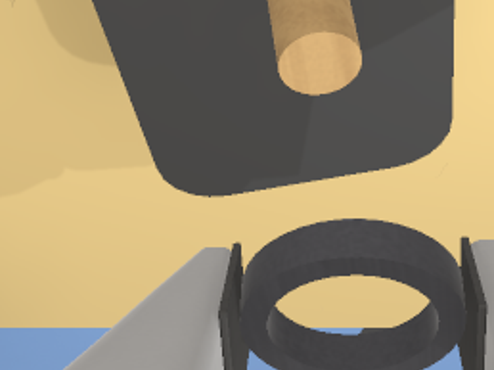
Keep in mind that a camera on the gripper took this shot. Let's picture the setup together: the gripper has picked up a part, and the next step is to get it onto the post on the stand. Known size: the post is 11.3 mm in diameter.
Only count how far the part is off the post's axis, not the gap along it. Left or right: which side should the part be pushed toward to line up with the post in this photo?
right

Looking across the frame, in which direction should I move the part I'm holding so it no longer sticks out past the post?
To the right.

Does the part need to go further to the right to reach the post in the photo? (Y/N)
Y

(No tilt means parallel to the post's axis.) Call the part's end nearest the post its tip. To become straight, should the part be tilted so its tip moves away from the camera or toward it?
It should be tilted so its tip moves toward the camera.

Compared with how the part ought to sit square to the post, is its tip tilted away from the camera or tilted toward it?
Away from the camera

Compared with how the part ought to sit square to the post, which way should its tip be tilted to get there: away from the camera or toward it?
Toward it

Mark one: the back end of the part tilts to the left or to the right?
left

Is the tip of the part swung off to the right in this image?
Yes.

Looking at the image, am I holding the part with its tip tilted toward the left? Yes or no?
No
